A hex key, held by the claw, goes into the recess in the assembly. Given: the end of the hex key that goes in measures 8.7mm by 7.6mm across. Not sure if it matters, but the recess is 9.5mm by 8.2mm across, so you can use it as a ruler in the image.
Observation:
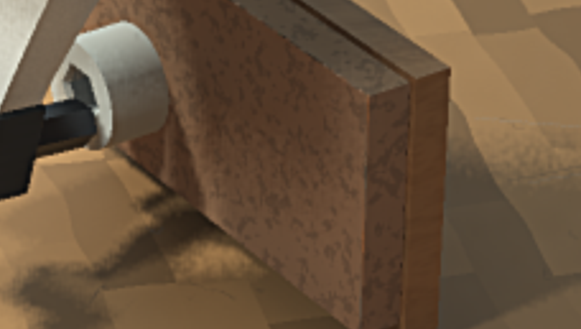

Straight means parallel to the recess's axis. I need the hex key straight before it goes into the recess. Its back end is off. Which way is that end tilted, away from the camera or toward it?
Toward the camera.
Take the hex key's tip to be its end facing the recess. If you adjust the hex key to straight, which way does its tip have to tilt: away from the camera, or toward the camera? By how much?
Toward the camera, 20 degrees
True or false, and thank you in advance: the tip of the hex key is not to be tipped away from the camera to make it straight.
True
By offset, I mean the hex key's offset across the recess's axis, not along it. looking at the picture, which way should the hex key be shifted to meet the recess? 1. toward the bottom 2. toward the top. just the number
2
